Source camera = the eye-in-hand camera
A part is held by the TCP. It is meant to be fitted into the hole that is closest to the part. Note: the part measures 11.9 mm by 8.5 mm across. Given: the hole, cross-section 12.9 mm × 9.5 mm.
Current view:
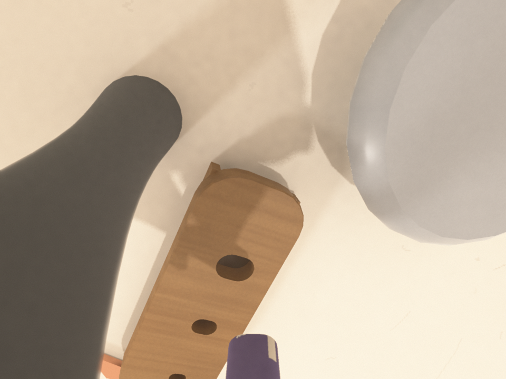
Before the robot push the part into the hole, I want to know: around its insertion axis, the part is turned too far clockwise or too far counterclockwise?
Too far counterclockwise

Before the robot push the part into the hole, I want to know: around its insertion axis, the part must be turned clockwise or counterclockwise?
Clockwise

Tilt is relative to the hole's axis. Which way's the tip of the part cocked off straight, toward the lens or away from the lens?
Away

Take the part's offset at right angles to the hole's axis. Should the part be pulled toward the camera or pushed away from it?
pulled

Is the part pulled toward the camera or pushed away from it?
pushed

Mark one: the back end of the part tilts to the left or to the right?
left
